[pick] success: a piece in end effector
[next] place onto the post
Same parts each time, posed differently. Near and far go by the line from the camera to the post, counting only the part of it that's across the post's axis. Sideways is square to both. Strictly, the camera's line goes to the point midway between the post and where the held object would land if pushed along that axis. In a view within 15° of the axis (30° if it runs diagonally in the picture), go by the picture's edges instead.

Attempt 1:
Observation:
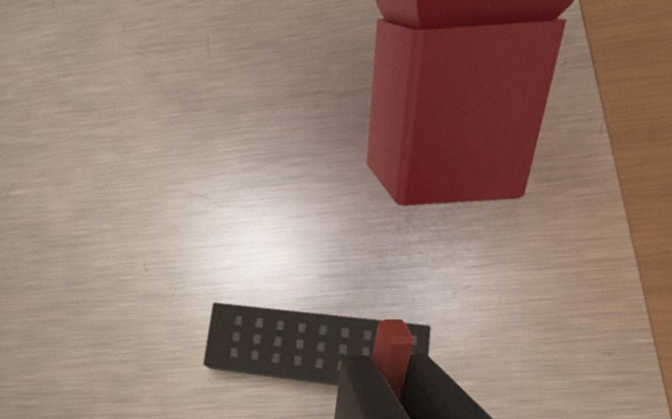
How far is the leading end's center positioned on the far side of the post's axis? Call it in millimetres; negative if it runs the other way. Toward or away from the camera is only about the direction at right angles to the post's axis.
-3.9

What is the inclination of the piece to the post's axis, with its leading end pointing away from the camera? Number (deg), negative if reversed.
-1

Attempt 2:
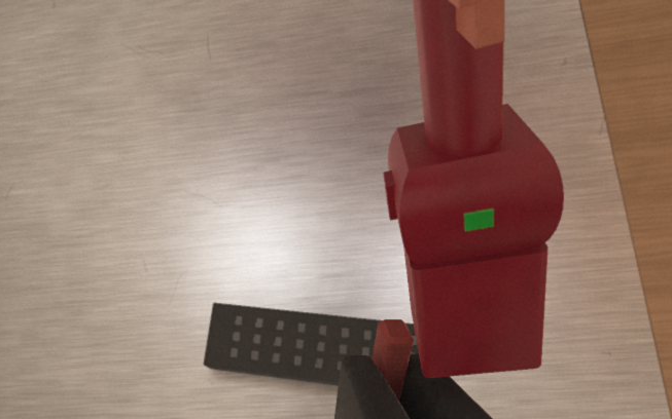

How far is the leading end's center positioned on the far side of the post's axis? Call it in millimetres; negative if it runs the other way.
-3.5

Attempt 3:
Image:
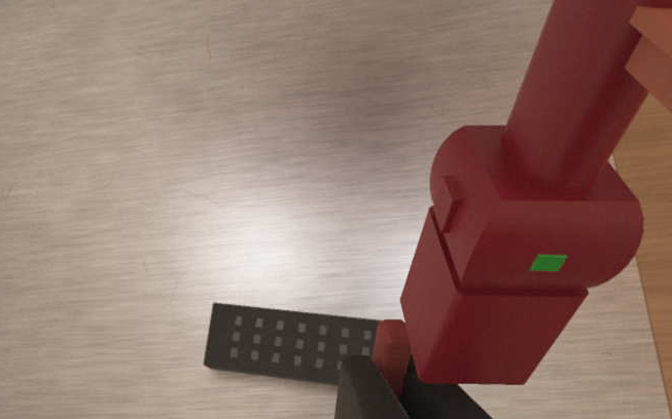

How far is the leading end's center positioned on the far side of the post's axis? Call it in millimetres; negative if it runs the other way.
-3.5

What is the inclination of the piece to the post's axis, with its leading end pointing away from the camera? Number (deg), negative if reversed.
13

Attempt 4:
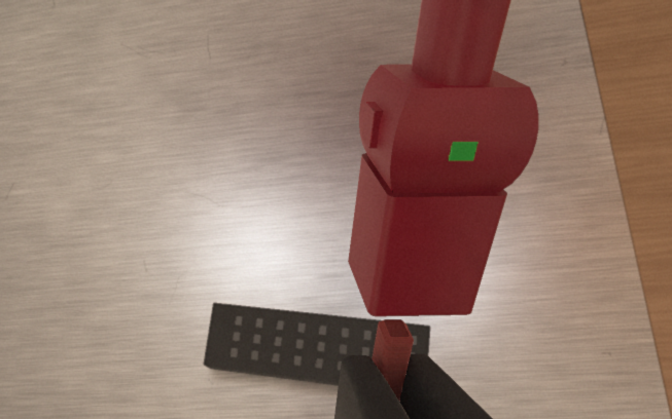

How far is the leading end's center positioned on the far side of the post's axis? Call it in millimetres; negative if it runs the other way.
0.0

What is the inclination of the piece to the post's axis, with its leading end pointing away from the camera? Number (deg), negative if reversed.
0

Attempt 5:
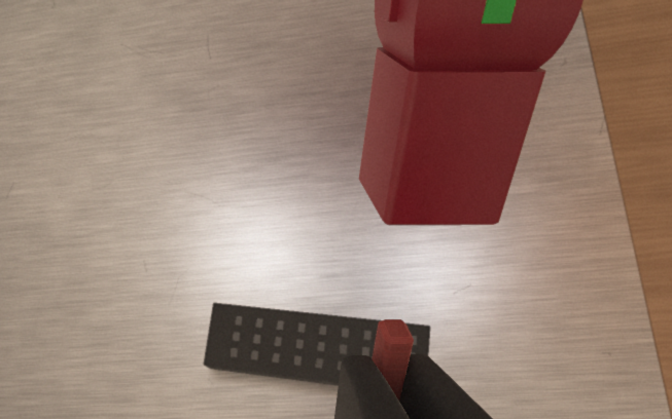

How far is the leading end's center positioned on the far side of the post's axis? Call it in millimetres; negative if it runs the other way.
0.0

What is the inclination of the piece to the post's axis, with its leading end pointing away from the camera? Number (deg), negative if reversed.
0

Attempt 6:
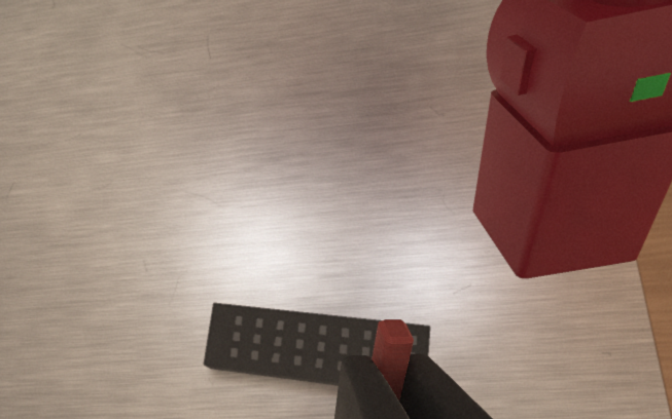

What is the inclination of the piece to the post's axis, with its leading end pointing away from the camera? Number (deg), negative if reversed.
13

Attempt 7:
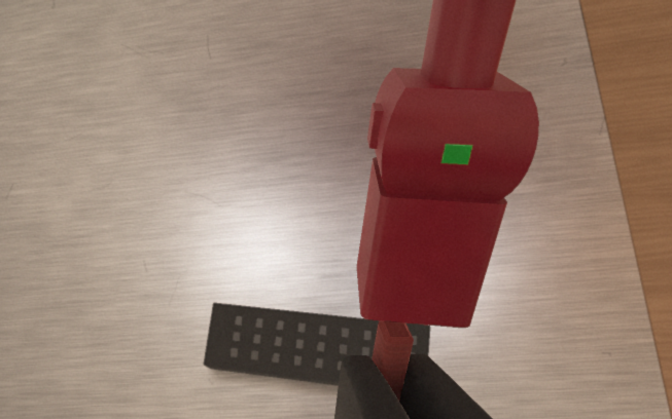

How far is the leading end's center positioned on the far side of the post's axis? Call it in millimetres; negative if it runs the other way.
-2.0

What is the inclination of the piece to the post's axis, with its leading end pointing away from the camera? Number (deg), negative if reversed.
-2

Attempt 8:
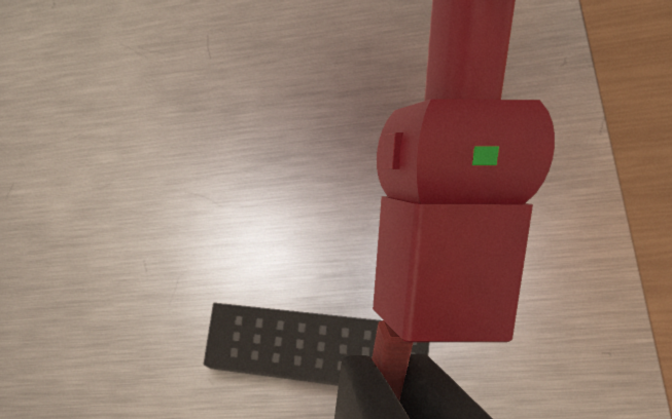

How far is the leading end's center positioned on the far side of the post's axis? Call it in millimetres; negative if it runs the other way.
-4.5

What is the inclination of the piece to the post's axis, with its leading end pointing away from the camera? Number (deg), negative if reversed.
-18
